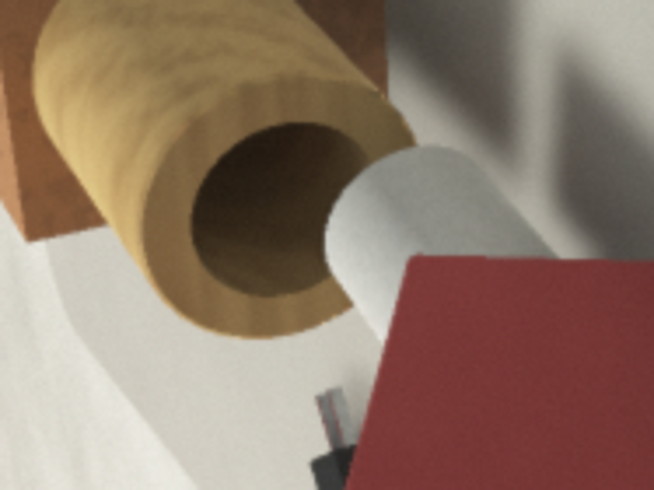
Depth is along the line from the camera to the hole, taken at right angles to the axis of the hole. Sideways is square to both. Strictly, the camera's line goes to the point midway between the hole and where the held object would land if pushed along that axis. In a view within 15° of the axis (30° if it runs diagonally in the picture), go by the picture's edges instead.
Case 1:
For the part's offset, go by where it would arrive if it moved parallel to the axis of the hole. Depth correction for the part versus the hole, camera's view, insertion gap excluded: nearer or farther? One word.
nearer
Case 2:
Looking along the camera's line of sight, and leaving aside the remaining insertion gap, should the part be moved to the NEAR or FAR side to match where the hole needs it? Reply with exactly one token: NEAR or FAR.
NEAR
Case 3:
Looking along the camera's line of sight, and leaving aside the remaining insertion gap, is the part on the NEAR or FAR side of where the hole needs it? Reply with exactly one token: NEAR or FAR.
FAR
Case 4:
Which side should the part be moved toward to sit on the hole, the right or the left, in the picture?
left
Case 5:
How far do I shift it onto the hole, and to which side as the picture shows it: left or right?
7.3 mm to the left
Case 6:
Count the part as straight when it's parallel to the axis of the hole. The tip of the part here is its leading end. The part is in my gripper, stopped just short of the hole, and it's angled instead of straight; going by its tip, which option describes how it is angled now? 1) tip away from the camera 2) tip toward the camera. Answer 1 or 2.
2
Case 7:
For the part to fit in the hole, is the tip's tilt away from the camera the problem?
No
